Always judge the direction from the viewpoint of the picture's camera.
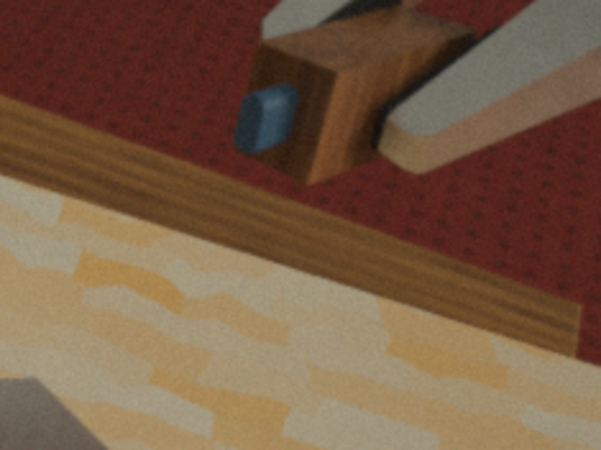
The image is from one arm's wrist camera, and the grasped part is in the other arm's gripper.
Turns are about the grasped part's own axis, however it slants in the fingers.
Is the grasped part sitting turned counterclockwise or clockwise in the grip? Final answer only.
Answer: counterclockwise
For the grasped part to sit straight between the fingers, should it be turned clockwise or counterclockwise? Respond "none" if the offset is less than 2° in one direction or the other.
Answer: clockwise
